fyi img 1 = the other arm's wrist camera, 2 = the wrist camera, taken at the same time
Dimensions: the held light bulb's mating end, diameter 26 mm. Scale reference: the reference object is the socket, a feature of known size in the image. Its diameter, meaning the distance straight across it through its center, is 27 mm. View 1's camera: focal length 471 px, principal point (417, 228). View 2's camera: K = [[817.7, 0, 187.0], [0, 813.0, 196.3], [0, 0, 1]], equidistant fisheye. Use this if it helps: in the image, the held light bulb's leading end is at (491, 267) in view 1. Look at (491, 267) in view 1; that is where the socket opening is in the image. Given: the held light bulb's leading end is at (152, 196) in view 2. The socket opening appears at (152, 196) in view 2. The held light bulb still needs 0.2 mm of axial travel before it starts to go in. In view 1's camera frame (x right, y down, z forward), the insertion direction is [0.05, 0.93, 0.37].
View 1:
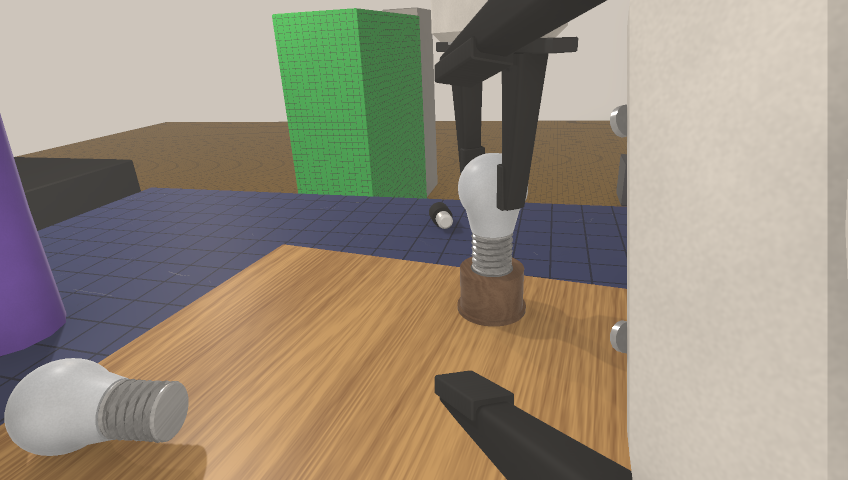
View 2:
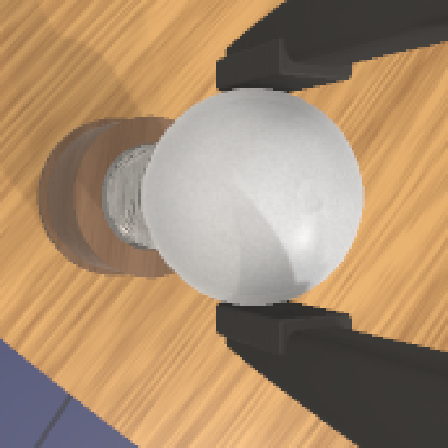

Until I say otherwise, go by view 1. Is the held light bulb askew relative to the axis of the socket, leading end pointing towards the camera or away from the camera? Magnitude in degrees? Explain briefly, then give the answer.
If it were straight, the held light bulb would be seen about 63° from end-on
It's seen about 63° from end-on
Its tail end leans 63 - 63 = 0°
=> 0 degrees
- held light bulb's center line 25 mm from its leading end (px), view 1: (492, 231)
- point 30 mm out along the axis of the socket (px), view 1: (492, 223)
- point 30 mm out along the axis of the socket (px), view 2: (202, 196)
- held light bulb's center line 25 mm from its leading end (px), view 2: (193, 196)
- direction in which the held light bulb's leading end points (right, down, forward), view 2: [-0.40, 0.00, 0.92]
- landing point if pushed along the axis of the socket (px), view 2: (152, 196)
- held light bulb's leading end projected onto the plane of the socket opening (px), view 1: (491, 267)
